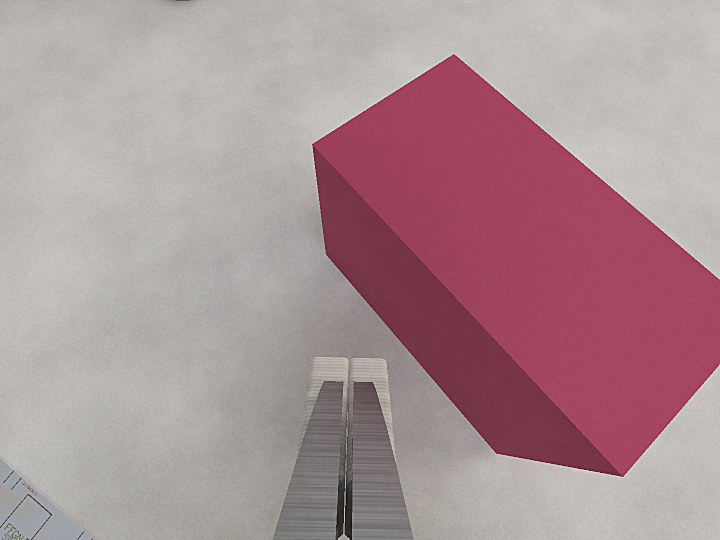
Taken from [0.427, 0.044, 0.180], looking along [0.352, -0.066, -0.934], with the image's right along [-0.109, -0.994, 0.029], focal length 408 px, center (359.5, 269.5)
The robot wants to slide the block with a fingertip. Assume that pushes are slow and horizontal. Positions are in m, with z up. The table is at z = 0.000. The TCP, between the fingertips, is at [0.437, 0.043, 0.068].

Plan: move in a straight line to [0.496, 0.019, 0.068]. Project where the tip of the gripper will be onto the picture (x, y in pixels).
[402, 186]

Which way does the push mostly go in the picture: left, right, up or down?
up

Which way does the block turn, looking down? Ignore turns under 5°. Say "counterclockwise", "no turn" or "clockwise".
clockwise

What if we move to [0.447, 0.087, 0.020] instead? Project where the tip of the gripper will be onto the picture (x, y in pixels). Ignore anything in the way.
[228, 382]

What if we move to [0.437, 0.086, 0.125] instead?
[19, 380]

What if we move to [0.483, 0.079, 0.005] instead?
[257, 300]

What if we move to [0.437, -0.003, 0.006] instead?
[457, 387]

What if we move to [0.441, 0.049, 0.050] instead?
[325, 380]

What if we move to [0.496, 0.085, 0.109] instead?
[128, 111]
